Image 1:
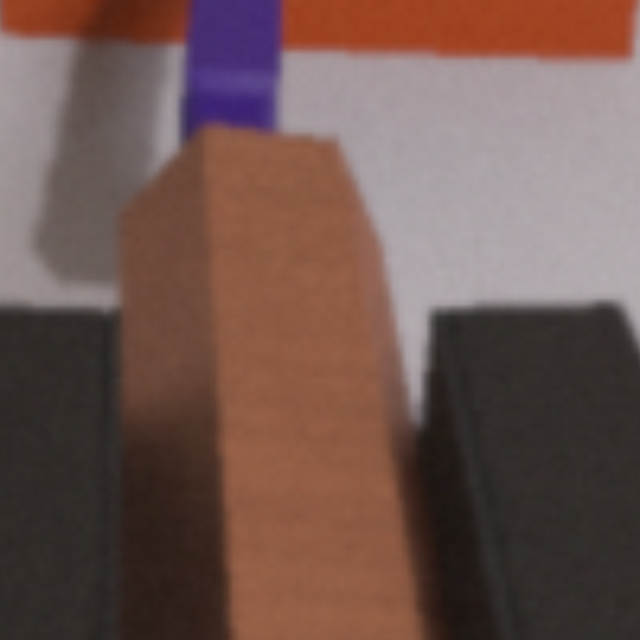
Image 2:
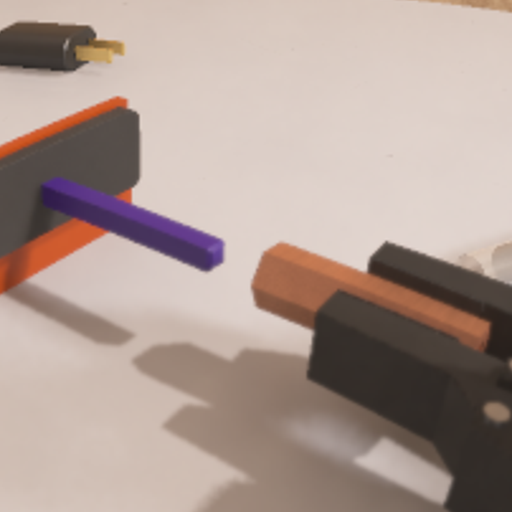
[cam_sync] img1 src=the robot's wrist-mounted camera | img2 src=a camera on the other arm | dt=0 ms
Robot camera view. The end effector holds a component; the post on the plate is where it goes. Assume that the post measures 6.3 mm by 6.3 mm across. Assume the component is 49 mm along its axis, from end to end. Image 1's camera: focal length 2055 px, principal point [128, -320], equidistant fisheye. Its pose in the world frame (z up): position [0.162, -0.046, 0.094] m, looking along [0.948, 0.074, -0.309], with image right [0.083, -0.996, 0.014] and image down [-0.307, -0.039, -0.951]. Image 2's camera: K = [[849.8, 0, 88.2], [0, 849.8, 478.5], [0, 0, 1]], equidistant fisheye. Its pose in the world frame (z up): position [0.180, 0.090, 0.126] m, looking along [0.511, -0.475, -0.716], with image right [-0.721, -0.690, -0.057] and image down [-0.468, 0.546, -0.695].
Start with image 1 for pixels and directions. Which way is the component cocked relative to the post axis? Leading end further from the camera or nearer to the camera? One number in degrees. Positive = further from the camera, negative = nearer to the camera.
0
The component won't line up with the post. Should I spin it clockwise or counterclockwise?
Spin it 7° counterclockwise.
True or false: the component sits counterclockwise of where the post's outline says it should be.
False.
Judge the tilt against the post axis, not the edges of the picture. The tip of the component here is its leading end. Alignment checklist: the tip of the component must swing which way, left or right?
right
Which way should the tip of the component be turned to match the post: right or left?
Right
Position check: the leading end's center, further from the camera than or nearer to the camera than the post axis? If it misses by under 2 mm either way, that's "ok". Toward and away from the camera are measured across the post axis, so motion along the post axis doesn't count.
ok
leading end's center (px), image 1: [250, 225]
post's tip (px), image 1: [228, 121]
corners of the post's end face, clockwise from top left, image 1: [189, 84], [271, 88], [267, 157], [186, 153]
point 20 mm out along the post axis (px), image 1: [214, 298]
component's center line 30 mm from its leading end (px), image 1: [281, 570]
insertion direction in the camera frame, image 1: [0.08, -0.31, 0.95]
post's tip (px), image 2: [218, 257]
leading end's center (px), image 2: [267, 273]
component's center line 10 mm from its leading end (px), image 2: [307, 289]
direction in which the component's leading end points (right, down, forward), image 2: [-0.77, -0.43, 0.47]
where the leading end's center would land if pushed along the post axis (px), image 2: [222, 254]
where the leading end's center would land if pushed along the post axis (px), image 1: [256, 123]
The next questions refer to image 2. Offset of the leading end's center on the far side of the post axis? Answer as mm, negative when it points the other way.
1.5
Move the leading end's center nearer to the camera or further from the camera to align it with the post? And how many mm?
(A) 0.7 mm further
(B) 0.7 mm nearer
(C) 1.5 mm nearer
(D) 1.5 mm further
C
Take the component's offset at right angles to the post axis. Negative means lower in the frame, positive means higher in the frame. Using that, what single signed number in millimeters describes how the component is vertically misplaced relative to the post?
+1.0 mm
